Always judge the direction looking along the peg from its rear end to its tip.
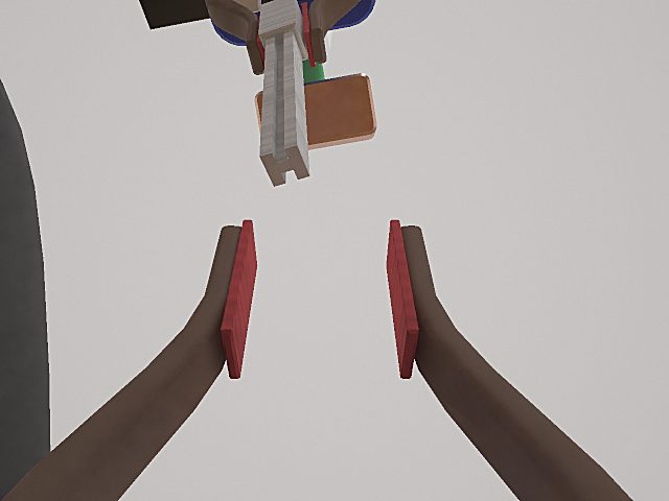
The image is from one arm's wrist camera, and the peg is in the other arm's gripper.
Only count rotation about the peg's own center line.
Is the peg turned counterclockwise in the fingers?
no
